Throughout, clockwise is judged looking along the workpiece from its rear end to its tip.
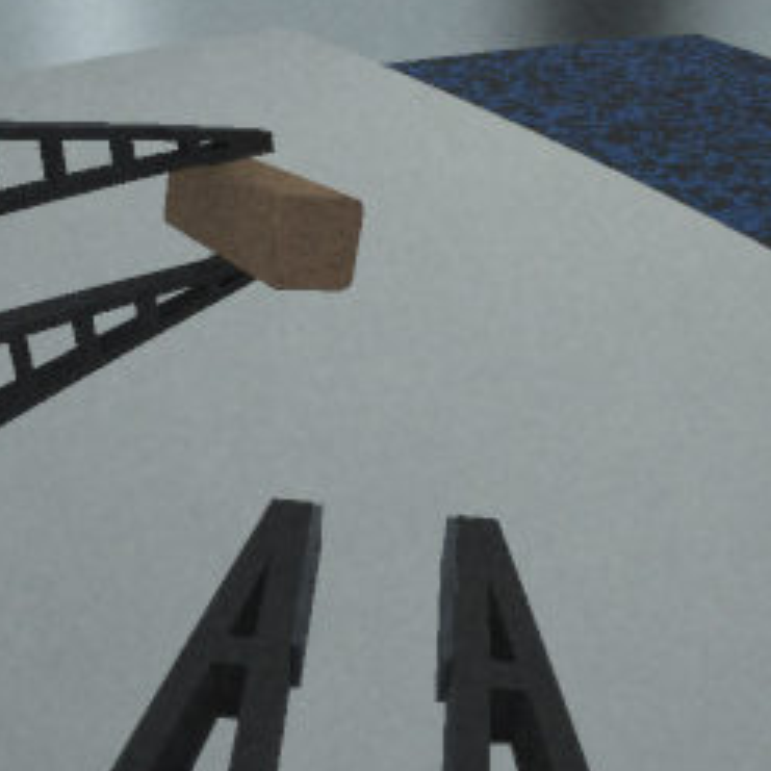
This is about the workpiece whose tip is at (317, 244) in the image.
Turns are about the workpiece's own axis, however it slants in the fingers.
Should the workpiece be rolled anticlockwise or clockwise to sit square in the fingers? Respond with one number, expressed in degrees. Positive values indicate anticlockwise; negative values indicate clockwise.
-15.3
